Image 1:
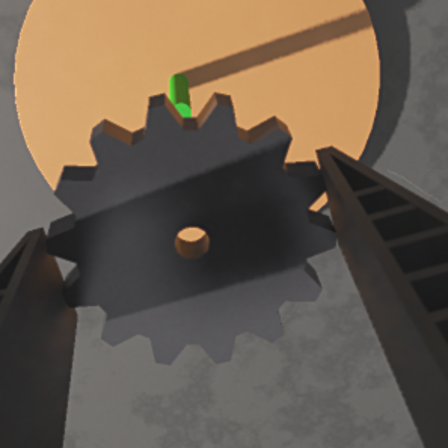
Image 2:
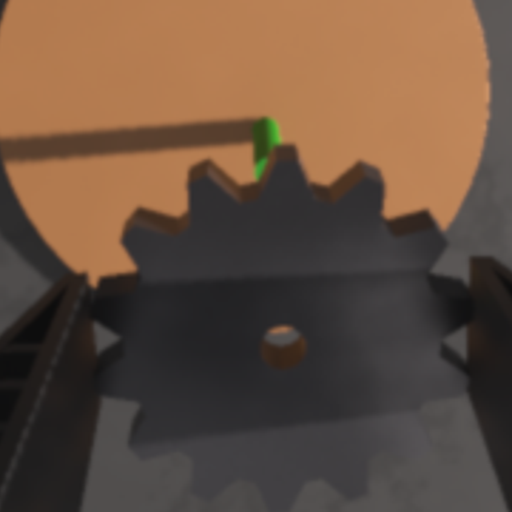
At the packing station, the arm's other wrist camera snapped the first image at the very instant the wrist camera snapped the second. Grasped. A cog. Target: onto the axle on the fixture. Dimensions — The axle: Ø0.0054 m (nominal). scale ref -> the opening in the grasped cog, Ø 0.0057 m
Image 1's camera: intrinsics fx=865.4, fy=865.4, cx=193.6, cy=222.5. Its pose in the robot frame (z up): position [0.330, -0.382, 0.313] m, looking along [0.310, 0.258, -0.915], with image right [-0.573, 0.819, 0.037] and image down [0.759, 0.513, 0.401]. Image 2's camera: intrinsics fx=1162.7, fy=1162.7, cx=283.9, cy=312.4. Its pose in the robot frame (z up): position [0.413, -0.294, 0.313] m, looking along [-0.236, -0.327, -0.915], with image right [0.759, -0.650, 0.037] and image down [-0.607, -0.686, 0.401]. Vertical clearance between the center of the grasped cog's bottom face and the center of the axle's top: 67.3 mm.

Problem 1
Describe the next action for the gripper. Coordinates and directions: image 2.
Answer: It's lined up and straight, so push it straight on.
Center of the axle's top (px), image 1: (180, 114)
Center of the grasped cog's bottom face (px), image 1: (190, 226)
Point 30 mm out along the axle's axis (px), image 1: (184, 154)
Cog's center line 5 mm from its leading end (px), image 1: (191, 238)
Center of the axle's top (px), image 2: (269, 172)
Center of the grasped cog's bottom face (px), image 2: (281, 325)
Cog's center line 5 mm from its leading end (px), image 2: (282, 341)
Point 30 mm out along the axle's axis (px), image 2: (273, 227)
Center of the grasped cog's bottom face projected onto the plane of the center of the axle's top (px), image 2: (268, 172)
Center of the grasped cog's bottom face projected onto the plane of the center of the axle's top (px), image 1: (181, 113)
